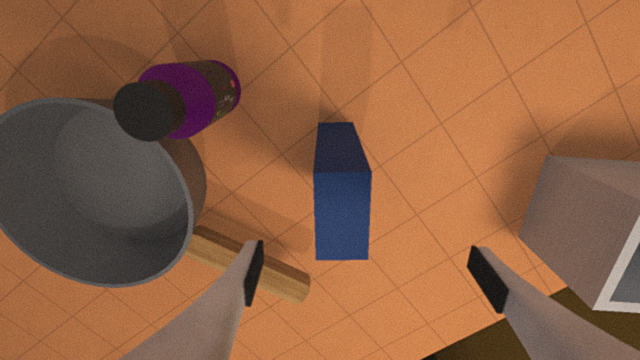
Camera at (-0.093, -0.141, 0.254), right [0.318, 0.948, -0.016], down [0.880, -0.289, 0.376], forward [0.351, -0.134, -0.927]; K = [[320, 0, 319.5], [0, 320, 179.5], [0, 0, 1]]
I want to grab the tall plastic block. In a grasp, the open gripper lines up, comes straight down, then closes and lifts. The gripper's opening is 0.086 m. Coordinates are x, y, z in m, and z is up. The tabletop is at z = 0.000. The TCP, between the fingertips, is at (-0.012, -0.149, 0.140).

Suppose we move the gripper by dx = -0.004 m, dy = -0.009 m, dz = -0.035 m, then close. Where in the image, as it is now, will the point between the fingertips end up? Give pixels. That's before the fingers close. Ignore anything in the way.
(339, 212)

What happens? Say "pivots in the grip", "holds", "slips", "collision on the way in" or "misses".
holds
